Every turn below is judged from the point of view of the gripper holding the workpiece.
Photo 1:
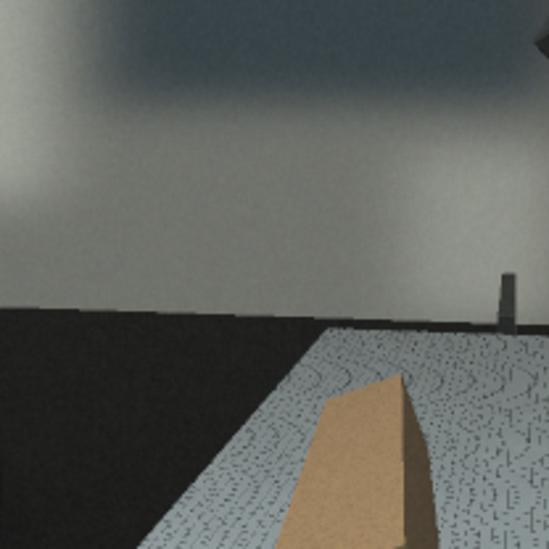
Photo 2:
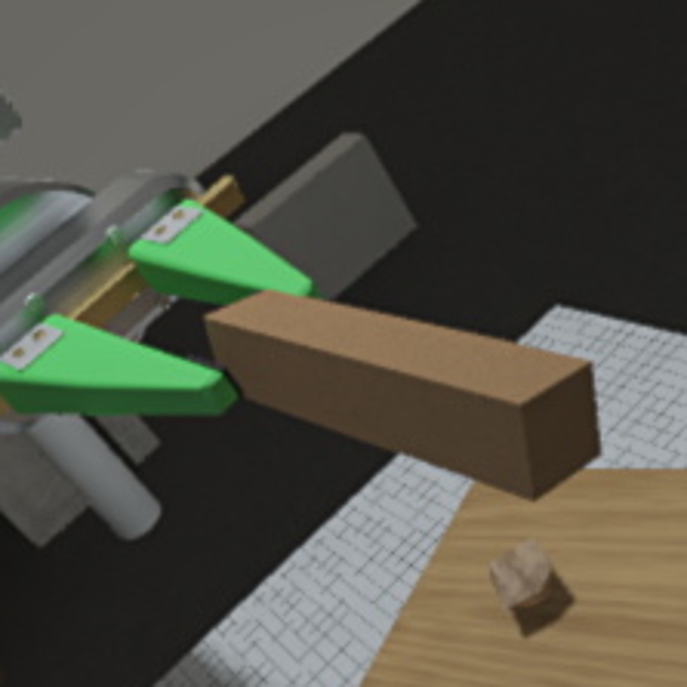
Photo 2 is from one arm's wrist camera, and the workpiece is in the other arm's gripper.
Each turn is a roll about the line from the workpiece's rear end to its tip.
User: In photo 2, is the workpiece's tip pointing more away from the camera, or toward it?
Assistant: toward

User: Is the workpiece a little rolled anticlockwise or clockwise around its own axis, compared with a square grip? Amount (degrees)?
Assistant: anticlockwise, 20°

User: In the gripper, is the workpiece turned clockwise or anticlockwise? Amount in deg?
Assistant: anticlockwise, 20°
